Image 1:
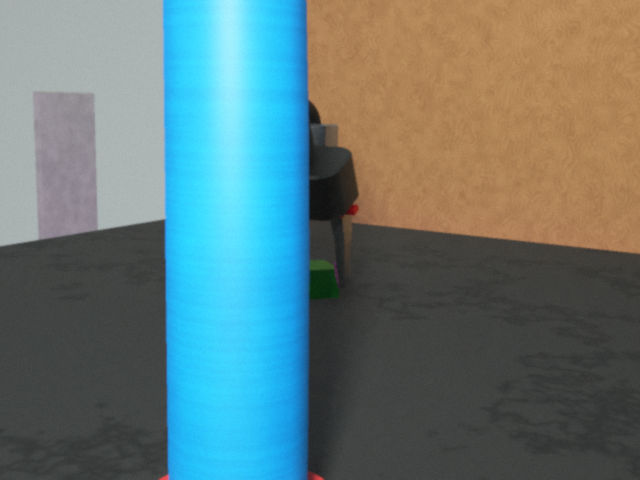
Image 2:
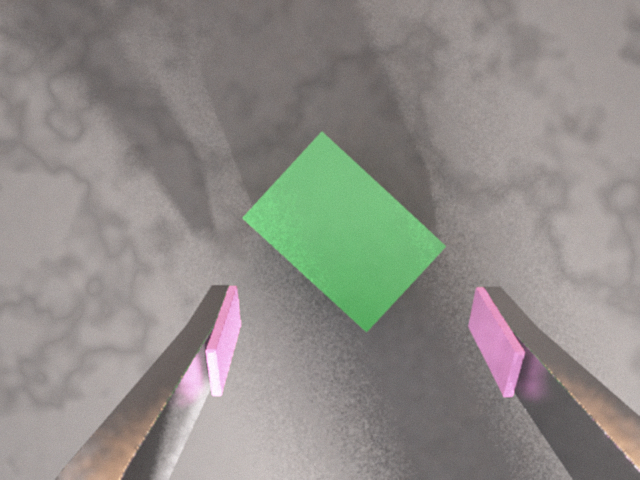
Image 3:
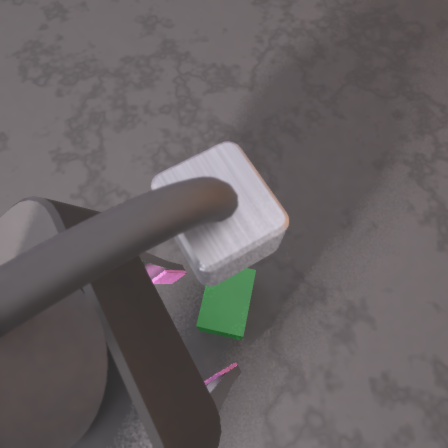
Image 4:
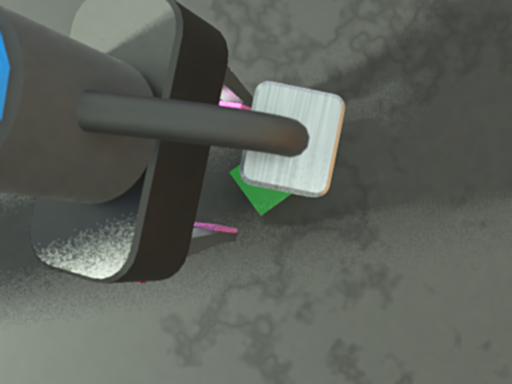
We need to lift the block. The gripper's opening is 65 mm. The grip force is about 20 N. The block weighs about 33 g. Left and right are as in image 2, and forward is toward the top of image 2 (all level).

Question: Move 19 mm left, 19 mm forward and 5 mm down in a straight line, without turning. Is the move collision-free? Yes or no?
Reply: No
